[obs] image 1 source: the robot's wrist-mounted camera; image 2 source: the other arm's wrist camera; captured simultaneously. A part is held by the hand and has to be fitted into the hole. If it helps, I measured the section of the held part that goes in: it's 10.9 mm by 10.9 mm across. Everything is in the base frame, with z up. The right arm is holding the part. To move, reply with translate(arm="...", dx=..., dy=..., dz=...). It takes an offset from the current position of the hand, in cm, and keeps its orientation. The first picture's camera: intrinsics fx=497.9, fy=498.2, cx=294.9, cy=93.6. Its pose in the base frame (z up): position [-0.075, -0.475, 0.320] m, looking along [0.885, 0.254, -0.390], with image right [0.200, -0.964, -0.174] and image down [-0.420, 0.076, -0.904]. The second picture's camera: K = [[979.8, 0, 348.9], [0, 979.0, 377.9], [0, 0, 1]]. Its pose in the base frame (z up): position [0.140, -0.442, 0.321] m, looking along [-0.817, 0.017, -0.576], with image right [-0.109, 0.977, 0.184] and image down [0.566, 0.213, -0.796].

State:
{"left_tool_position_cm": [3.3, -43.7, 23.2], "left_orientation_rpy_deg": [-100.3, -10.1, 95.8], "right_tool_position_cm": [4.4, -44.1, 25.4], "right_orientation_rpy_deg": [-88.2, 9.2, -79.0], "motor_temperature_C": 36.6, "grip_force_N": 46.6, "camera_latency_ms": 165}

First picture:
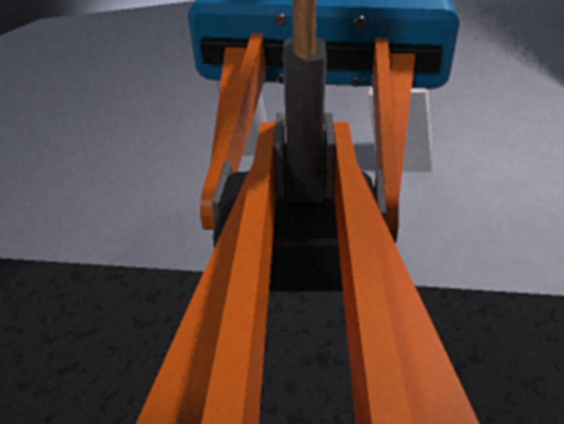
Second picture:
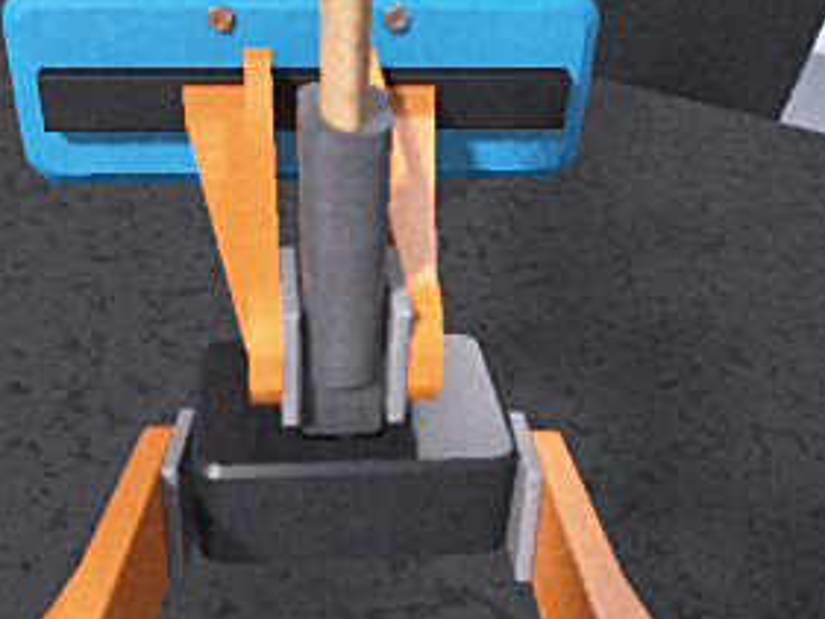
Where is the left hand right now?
[3.3, -43.7, 23.2]
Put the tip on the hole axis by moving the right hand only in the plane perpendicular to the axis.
translate(arm="right", dx=0.0, dy=0.0, dz=0.0)
